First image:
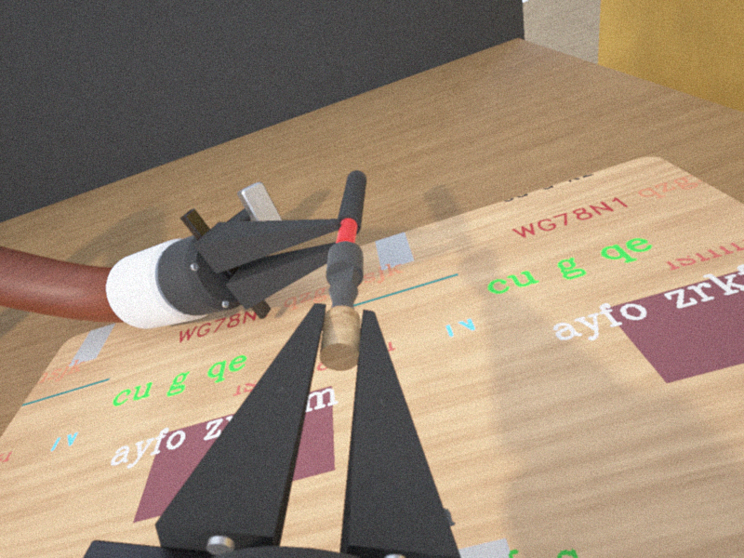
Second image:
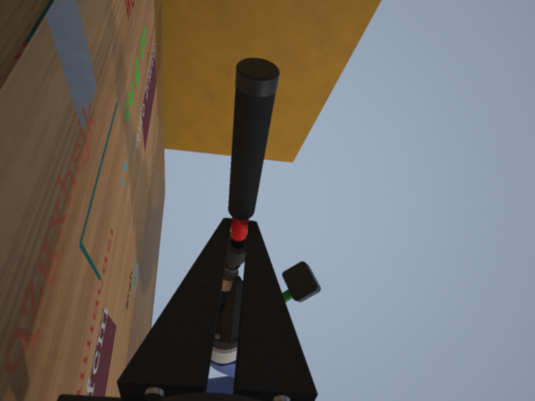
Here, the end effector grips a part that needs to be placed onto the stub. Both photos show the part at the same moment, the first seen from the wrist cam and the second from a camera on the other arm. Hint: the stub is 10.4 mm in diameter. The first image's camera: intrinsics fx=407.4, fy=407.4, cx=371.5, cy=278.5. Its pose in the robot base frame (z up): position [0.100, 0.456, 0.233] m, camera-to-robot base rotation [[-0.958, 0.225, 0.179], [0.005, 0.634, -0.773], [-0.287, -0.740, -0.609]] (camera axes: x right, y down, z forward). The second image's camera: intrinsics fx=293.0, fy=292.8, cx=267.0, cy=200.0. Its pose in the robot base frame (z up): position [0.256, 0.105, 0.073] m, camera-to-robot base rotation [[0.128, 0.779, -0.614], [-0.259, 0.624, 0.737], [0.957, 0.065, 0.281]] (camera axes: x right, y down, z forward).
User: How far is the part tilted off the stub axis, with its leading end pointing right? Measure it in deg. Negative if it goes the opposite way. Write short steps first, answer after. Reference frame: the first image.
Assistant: Leading end at [345, 255]
50 mm back along its center line: [342, 318]
If it were straight, that would be at [336, 312]
The difference has a component of 6.9 px right
At about 2.29 px/mm, that's 6.9 / 2.29 = 3.0 mm
Its rear end leans asin(3.0 / 50) = 3° that way, so its leading end points left
=> -3
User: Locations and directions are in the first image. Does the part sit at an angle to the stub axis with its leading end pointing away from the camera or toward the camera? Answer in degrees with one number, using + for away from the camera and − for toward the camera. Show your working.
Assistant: Leading end at [345, 255]
50 mm back along its center line: [342, 318]
If it were straight, that would be at [336, 312]
The difference has a component of 5.3 px away from the camera
At about 1.81 px/mm, that's 5.3 / 1.81 = 2.9 mm
Its rear end leans asin(2.9 / 50) = 3° that way, so its leading end points toward the camera
=> -3
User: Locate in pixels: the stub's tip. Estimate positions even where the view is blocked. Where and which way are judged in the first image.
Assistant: [344, 246]
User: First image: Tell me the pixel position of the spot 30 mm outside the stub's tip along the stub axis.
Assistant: [339, 274]
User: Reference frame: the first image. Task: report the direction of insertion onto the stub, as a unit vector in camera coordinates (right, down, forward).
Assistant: [0.03, -0.54, 0.84]
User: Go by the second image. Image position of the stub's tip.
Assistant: [238, 234]
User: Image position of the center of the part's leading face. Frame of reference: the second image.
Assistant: [238, 241]
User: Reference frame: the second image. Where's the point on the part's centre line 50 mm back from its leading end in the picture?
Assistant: [229, 271]
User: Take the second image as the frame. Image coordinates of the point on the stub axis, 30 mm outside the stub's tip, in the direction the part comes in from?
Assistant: [235, 256]
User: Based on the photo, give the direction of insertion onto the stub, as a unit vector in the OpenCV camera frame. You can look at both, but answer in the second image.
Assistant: [0.14, -0.63, -0.77]
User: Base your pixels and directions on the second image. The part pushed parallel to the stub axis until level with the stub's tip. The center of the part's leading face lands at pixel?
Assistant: [239, 231]
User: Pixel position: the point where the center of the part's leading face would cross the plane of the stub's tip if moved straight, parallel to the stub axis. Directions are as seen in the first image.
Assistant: [347, 244]
